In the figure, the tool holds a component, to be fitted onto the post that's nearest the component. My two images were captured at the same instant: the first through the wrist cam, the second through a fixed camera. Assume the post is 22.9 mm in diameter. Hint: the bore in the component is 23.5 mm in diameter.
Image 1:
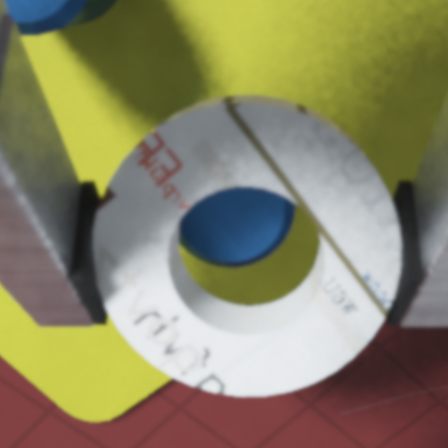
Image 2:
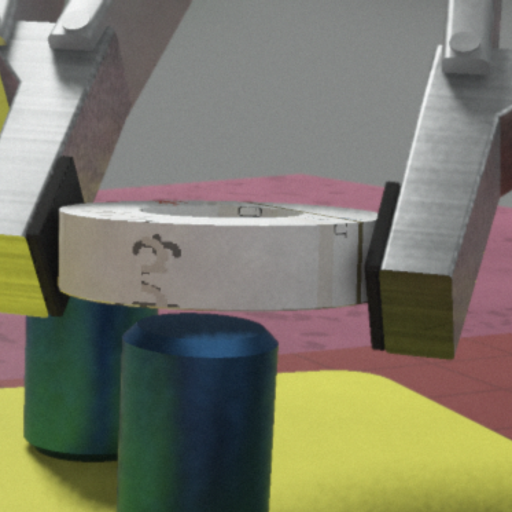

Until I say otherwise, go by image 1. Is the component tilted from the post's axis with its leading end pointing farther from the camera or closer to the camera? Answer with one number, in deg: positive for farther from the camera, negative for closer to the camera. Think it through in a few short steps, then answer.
Leading end at (249, 241)
10 mm back along its center line: (246, 261)
If it were straight, that would be at (249, 265)
The difference has a component of 3.7 px closer to the camera
At about 6.11 px/mm, that's 3.7 / 6.11 = 0.6 mm
Its back end leans asin(0.6 / 10) = 3° that way, so its leading end points farther from the camera
=> 3
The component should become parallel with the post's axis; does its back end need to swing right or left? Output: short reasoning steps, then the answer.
Leading end at (249, 241)
10 mm back along its center line: (246, 261)
If it were straight, that would be at (249, 265)
The difference has a component of 2.9 px left
At about 6.62 px/mm, that's 2.9 / 6.62 = 0.4 mm
Its back end leans asin(0.4 / 10) = 2° that way, so its leading end points right
=> Right
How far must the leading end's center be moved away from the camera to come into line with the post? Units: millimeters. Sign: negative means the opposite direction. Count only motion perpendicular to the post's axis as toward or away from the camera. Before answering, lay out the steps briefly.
Image 1: leading end at (249, 241), post at (229, 211)
Image 2: leading end at (219, 290), post at (201, 326)
Let g be the gap along the axis, d the offset away from image 1's camera, and s the offset to the right in image 1
s ≈ 3.4 mm
In image 1 it looks 4.6 mm out along the axis: 0.32 g + 0.95 d - 0.05 s = 4.6
In image 2 it looks 5.2 mm out along the axis: 0.98 g - 0.2 d - 0.06 s = 5.2
Solving: g = 6.1 mm, d = 3.0 mm
=> -3.0
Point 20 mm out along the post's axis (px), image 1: (226, 256)
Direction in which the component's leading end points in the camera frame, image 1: [0.03, -0.43, 0.90]
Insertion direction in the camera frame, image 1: [-0.02, -0.49, 0.87]
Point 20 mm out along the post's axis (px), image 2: (207, 189)
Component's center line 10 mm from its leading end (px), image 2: (221, 220)
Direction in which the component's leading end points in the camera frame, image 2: [-0.02, 0.99, 0.14]
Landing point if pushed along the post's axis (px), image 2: (217, 332)
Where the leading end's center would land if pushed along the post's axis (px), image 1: (248, 228)
